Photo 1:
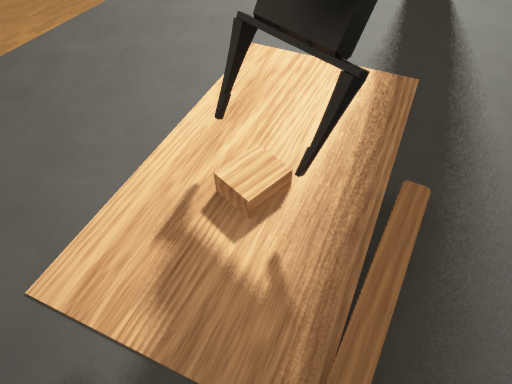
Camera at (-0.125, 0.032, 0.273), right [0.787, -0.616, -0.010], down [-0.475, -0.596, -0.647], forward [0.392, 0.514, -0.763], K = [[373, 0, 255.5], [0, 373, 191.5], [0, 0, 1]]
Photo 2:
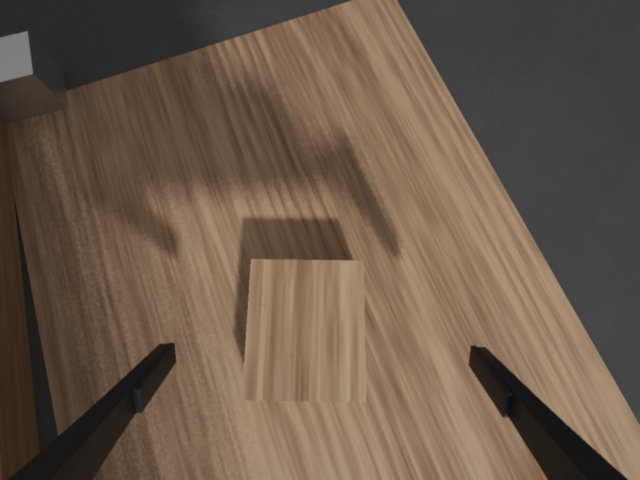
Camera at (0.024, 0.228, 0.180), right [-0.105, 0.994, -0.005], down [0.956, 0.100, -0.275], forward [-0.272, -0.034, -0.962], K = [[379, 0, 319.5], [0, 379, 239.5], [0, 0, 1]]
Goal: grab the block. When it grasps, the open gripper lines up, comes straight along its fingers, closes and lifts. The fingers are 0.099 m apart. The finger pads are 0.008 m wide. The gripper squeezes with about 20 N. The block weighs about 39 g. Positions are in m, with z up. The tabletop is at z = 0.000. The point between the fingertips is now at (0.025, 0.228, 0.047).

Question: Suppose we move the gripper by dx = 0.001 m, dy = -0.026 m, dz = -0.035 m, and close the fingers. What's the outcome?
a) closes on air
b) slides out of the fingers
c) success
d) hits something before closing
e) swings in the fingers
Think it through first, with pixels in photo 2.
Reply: Open fingertips: (145, 346) and (376, 349)
Their height above the table: 0.012 m
Way in: clear.
The fingers overlap it by 0.018 m from their tips.
Width at the pads: 0.048 m
Once gripped, the pads press on it about 5° from head-on.
Weight: about 39 g
Center of mass: (306, 328)
The pads can hold that.
Answer: c
